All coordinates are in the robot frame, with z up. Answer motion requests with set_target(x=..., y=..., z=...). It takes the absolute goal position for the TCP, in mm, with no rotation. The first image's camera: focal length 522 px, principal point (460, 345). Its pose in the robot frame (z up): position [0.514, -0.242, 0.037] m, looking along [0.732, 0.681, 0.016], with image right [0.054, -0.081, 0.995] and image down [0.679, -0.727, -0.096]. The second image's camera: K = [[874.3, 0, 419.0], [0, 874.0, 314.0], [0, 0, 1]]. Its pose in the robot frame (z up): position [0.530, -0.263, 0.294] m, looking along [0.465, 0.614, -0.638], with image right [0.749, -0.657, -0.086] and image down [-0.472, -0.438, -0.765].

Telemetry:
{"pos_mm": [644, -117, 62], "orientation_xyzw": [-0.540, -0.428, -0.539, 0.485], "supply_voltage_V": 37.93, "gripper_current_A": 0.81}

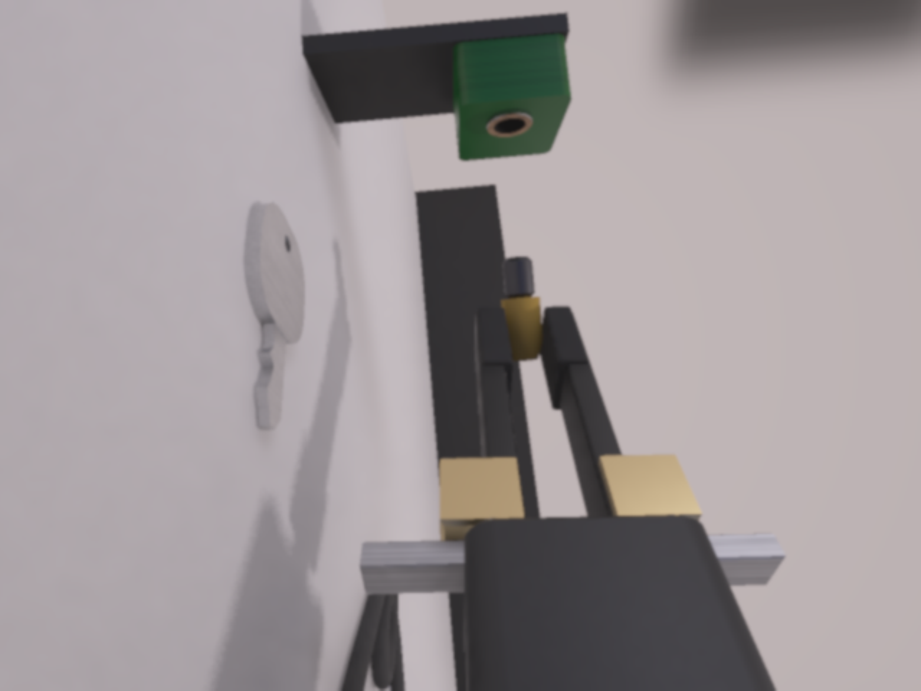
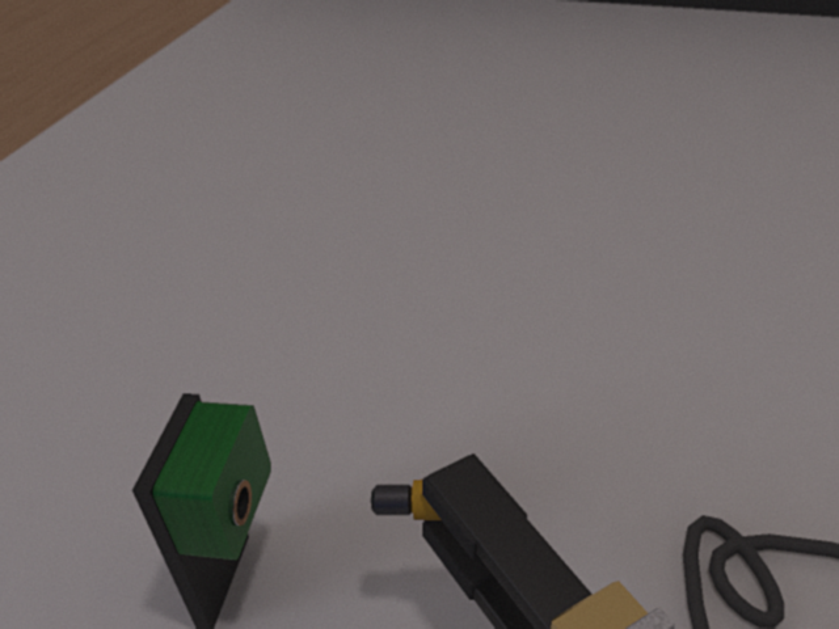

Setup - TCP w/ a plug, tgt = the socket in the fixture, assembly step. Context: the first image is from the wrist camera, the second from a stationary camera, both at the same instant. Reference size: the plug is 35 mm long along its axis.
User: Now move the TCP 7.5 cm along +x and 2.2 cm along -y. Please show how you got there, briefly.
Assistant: Now at [644, -117, 62]
Move by [75, -22, 0]
x: 644 + 75 = 719
y: -117 - 22 = -139
z: 62 + 0 = 62
So: set_target(x=719, y=-139, z=62)
